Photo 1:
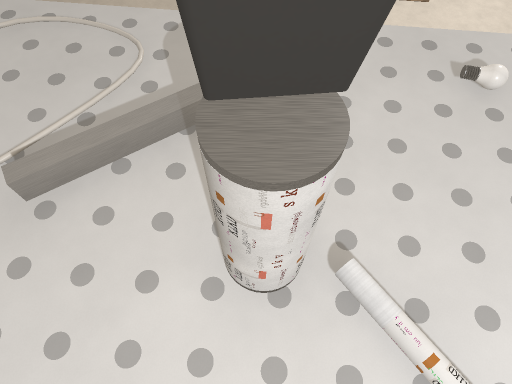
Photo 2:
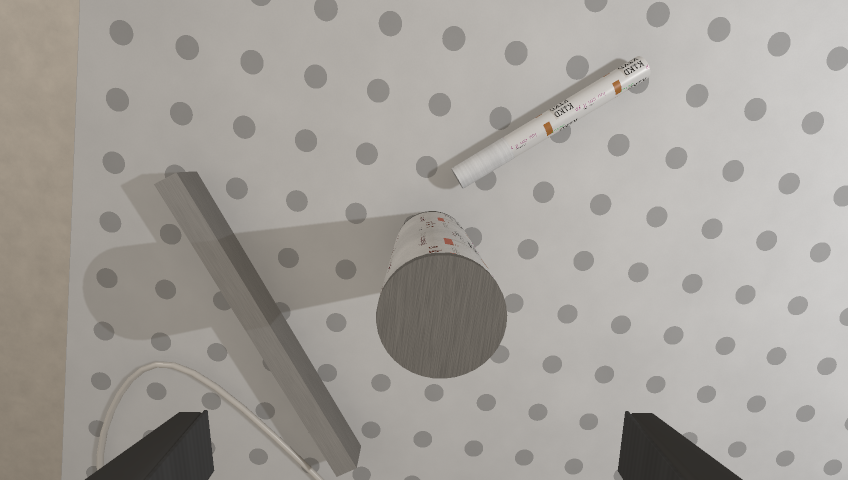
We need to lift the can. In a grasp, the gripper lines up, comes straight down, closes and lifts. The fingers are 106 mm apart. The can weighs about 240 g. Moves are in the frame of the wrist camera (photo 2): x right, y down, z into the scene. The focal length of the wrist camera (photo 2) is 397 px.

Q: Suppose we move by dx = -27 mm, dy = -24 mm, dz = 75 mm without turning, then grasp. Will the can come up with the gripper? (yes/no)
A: no
